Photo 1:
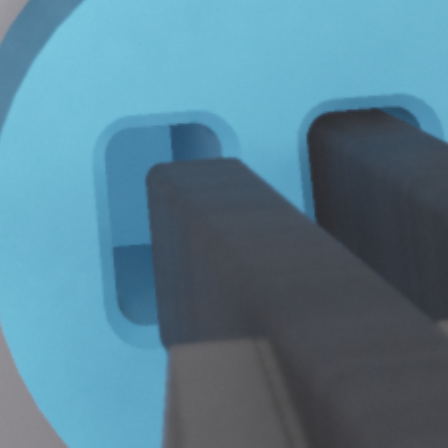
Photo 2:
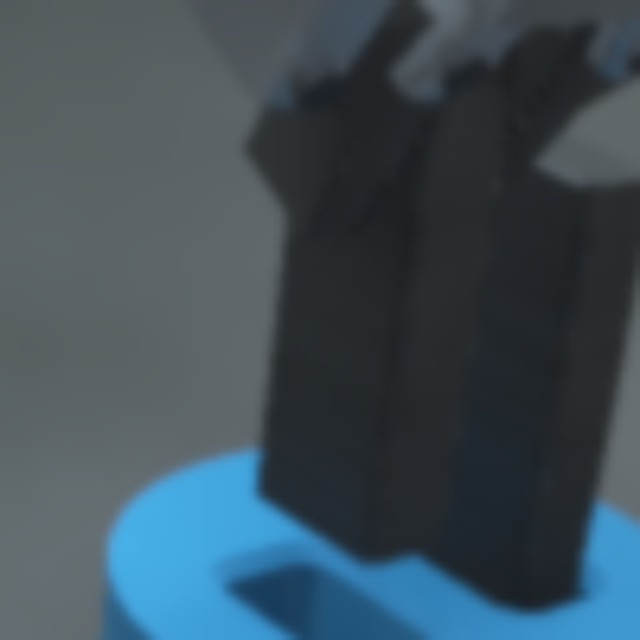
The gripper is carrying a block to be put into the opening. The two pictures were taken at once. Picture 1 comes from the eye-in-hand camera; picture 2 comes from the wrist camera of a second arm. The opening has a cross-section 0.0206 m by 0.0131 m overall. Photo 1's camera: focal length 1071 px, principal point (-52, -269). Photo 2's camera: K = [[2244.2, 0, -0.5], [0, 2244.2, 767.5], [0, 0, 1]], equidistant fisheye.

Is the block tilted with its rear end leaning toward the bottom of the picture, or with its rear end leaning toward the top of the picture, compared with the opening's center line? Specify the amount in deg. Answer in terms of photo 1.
0.0°
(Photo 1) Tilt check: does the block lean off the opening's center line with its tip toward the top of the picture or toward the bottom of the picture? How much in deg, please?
0.0°
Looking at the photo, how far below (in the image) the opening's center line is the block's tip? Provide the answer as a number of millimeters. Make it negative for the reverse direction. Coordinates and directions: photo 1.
-0.3
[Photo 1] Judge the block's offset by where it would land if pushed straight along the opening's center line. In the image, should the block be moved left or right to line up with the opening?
Left
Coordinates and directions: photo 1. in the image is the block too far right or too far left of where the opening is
too far right
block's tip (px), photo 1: (203, 252)
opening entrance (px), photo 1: (173, 228)
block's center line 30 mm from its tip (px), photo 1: (318, 397)
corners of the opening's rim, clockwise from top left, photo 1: (105, 133), (223, 123), (243, 324), (122, 335)
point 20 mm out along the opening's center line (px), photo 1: (229, 300)
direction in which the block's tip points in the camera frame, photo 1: [-0.04, 0.14, 0.99]
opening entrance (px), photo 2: (329, 601)
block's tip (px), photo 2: (346, 520)
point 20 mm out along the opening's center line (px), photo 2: (356, 416)
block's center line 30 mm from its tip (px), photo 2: (386, 229)
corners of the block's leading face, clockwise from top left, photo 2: (246, 493), (327, 472), (448, 548), (366, 572)
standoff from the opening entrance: 8.6 mm
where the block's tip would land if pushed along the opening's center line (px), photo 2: (335, 598)
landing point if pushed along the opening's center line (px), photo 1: (181, 225)
